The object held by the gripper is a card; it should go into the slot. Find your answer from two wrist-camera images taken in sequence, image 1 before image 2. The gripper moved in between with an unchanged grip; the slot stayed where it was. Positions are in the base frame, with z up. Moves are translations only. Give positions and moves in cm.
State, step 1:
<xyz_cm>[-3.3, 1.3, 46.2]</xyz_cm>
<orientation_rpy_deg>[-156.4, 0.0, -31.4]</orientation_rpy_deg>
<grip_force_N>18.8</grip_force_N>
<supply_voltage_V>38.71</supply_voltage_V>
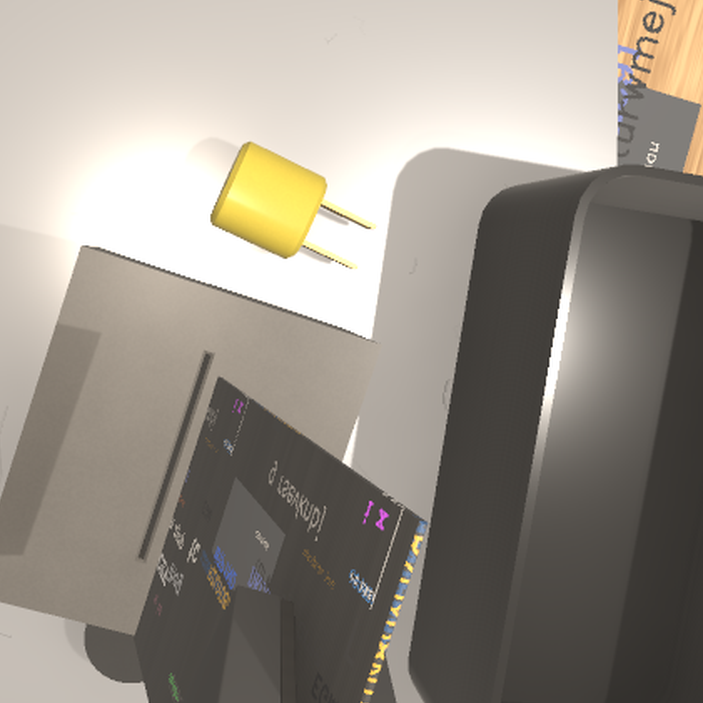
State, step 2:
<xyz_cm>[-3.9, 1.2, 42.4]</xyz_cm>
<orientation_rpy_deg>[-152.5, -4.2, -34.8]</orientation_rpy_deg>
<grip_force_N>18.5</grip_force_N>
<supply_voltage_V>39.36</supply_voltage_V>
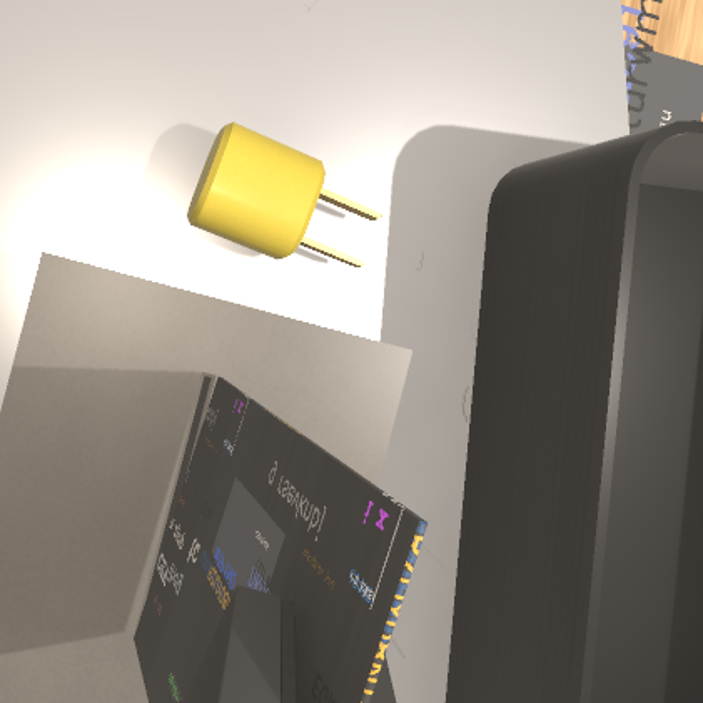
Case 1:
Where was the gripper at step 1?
[-3.3, 1.3, 46.2]
